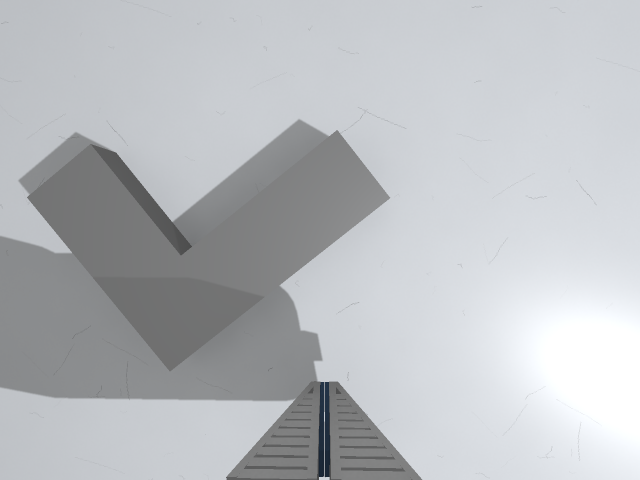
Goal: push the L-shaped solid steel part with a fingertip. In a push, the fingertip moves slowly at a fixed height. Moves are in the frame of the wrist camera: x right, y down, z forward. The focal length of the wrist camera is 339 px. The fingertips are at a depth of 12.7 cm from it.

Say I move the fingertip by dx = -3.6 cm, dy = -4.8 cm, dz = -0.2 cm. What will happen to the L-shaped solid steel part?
It slides along with almost no turn.

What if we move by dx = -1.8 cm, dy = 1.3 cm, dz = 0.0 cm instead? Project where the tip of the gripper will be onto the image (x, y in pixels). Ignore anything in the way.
[275, 429]
